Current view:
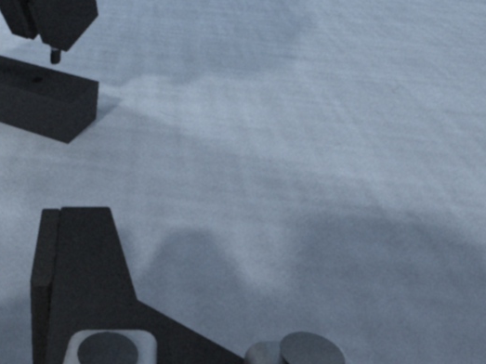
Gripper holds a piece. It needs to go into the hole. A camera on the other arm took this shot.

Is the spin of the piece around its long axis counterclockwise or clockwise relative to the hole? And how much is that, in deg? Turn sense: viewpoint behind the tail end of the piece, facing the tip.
Hard to tell from this view: probably between 31° clockwise and 8° counterclockwise. I'd look again from closer, or from another side.

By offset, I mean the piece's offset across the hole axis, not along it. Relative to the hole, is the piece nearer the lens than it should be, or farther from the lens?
Farther

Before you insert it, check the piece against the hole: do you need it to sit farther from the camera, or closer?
Closer

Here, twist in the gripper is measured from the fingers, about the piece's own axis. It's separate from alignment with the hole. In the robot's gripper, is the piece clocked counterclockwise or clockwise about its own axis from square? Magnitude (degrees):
Hard to tell from this view: probably between 27° clockwise and 11° counterclockwise. I'd look again from closer, or from another side.

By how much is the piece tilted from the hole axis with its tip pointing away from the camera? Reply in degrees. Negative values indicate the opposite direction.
-1
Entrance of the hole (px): (36, 79)
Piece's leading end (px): (55, 63)
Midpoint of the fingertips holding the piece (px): (54, 24)
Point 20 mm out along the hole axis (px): (39, 9)
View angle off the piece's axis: 69°
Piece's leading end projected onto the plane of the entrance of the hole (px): (55, 69)
